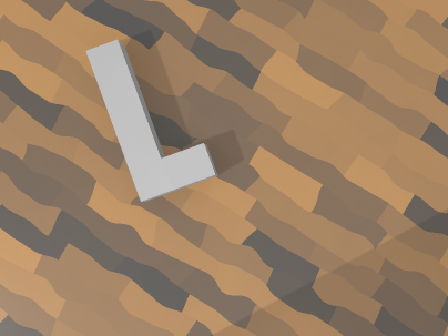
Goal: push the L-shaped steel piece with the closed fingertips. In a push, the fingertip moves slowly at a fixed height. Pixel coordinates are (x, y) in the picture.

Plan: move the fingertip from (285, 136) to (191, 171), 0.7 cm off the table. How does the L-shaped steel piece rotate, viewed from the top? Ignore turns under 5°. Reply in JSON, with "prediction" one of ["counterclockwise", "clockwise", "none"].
{"prediction": "clockwise"}
